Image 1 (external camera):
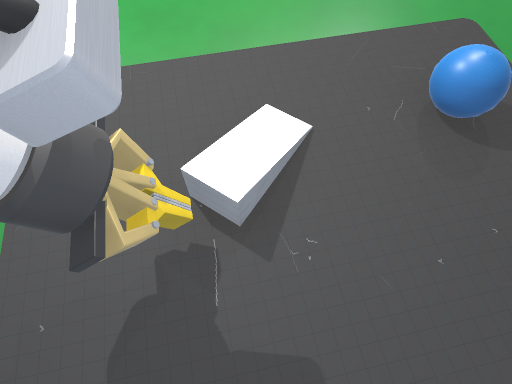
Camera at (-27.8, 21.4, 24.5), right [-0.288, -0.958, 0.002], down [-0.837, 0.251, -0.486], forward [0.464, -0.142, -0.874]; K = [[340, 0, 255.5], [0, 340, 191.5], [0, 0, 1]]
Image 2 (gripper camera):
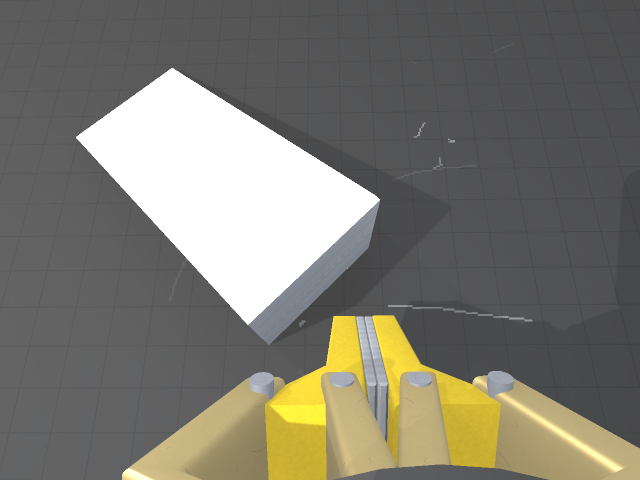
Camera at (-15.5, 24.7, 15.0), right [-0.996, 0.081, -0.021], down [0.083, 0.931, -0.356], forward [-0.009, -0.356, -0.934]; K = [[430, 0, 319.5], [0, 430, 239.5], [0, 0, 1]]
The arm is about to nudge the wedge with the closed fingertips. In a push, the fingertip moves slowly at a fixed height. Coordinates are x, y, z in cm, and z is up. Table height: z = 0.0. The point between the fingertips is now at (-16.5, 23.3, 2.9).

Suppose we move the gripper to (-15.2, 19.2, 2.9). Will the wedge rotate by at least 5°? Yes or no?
Yes

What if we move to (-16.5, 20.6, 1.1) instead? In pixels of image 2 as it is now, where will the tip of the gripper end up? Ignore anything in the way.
(350, 271)

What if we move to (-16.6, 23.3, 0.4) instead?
(360, 356)
